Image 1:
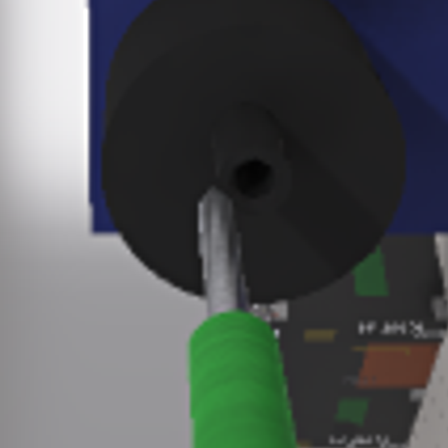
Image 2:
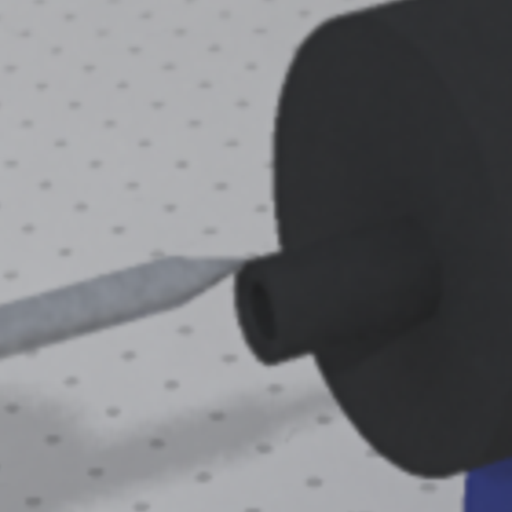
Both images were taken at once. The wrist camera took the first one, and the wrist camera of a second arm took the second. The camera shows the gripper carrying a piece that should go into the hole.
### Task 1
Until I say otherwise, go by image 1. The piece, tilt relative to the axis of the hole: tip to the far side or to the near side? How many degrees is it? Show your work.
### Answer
Tip at [213, 187]
30 mm back along its center line: [229, 325]
If it were straight, that would be at [231, 325]
The difference has a component of 0.2 px to the near side
At about 9.48 px/mm, that's 0.2 / 9.48 = 0.0 mm
Its rear end leans asin(0.0 / 30) = 0° that way
=> 0°
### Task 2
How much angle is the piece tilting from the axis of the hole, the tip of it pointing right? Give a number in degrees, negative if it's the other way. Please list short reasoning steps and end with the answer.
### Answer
Tip at [213, 187]
30 mm back along its center line: [229, 325]
If it were straight, that would be at [231, 325]
The difference has a component of 1.5 px left
At about 10.72 px/mm, that's 1.5 / 10.72 = 0.1 mm
Its rear end leans asin(0.1 / 30) = 0° that way
=> 0
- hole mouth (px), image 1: [255, 181]
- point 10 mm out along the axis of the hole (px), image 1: [263, 220]
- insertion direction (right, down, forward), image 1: [0.00, -0.29, 0.96]
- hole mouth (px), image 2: [257, 313]
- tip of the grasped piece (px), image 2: [244, 261]
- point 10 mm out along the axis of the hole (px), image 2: [144, 347]
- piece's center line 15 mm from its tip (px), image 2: [68, 312]
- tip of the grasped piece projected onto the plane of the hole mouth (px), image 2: [257, 257]
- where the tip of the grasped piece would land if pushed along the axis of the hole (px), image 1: [212, 183]
